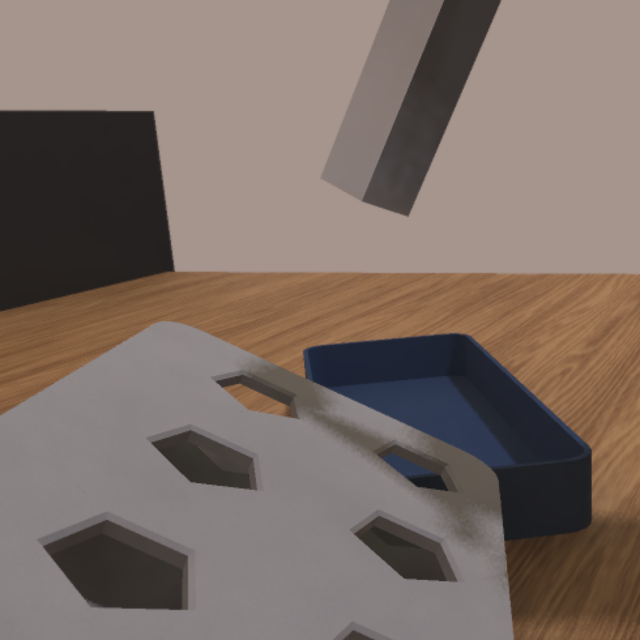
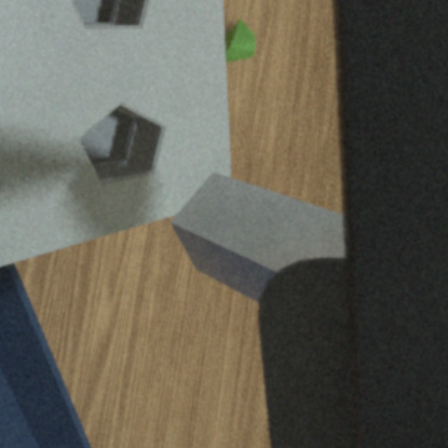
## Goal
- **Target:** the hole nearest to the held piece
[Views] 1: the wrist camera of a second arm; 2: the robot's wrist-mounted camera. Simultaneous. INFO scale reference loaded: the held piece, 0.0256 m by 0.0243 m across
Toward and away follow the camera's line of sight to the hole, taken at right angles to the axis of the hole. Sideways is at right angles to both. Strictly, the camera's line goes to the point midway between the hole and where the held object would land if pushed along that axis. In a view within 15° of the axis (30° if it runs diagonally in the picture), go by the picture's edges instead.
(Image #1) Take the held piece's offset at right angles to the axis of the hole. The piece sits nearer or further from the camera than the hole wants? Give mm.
Further, 7.4 mm.
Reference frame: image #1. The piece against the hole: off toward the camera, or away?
away
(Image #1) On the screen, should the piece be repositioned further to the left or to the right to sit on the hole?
It should be repositioned further to the left.
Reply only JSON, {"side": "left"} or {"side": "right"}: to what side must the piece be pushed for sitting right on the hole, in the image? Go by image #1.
{"side": "left"}
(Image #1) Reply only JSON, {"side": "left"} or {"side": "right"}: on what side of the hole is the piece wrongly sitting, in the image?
{"side": "right"}
